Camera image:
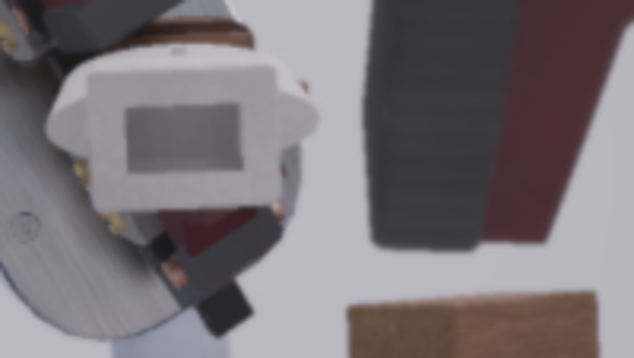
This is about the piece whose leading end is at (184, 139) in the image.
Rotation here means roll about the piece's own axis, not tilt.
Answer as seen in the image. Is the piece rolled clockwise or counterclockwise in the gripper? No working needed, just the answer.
Clockwise
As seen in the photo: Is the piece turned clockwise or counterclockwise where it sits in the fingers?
Clockwise
